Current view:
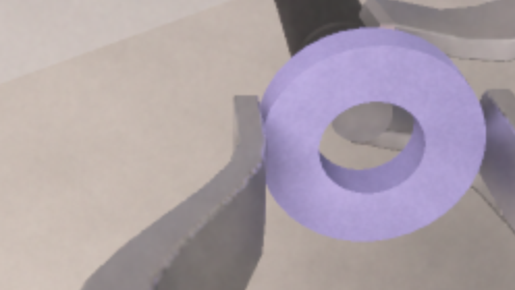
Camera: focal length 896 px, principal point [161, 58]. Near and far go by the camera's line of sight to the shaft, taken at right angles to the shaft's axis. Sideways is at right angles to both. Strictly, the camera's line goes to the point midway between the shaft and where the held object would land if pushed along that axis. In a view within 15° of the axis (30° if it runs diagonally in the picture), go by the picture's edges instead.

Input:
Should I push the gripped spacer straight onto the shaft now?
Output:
Yes. It's lined up and straight, so guide it straight on.
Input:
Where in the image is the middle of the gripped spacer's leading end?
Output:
[362, 126]
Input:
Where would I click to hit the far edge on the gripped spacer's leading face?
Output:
[396, 208]
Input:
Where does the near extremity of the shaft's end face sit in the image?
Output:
[351, 89]
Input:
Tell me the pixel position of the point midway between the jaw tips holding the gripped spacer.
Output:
[366, 127]
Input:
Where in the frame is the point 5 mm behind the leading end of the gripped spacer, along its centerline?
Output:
[368, 139]
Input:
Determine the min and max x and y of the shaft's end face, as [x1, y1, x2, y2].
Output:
[330, 87, 392, 141]
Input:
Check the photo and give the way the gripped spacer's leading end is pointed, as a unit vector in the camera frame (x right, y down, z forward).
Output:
[0.01, -0.41, 0.91]
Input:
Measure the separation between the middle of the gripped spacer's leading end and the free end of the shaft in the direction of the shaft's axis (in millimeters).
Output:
1.1 mm
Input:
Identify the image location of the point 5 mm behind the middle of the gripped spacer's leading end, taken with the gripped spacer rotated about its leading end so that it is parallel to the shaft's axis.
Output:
[368, 139]
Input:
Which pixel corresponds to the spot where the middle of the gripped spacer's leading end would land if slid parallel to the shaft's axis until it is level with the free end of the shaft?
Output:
[361, 123]
